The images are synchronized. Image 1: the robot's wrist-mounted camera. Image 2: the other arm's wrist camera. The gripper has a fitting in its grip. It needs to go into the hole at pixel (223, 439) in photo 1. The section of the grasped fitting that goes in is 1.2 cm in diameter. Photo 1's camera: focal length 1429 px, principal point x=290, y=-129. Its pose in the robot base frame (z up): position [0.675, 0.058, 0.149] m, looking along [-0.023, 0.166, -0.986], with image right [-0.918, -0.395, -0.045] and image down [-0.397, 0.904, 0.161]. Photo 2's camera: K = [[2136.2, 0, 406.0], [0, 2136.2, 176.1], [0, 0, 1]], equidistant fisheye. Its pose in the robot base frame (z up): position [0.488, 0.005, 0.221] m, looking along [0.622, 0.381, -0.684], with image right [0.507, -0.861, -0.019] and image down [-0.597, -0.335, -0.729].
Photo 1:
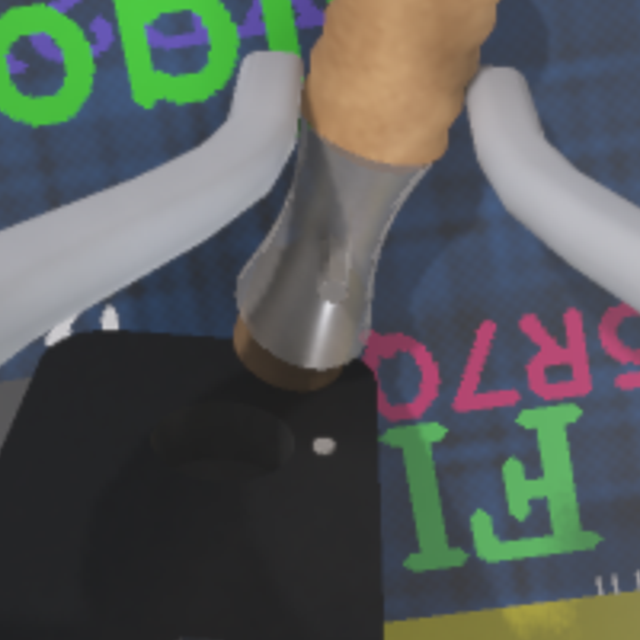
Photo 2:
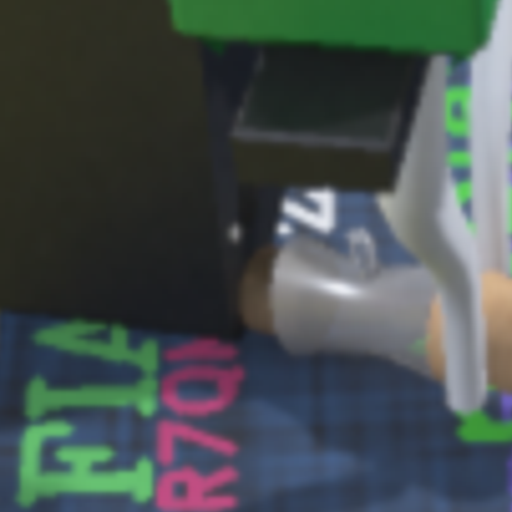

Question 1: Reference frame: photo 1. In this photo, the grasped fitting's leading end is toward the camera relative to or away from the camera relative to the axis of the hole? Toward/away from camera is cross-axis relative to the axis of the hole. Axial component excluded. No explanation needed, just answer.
Away

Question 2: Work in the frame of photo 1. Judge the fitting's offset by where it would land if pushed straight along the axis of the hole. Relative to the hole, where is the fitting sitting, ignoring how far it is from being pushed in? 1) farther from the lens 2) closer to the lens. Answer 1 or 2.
1

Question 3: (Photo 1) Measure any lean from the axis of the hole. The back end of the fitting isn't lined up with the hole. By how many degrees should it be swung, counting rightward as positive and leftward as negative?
-14°

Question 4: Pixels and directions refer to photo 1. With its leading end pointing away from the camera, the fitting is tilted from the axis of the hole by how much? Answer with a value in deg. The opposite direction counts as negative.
+11
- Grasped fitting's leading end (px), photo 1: x=286, y=351
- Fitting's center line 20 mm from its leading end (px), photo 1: x=343, y=196
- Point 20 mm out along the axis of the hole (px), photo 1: x=234, y=243
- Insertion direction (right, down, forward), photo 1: [-0.06, 0.98, 0.16]
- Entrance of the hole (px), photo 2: x=250, y=184
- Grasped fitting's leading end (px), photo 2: x=261, y=287
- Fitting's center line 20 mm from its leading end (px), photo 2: x=389, y=312
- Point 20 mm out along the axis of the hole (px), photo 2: x=394, y=201
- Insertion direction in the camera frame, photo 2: [-0.98, -0.11, 0.15]
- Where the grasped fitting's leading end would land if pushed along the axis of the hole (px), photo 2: x=248, y=286
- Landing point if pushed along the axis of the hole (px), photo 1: x=285, y=368

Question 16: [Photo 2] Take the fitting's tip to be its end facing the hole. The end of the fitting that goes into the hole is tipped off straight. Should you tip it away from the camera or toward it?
toward

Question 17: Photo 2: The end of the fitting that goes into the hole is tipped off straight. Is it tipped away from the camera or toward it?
away

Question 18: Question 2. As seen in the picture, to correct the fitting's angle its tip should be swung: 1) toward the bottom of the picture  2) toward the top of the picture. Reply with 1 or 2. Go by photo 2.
1

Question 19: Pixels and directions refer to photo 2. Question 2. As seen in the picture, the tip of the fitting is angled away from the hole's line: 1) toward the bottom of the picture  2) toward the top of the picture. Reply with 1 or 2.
2

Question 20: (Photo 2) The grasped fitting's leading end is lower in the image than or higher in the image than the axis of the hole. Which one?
Lower
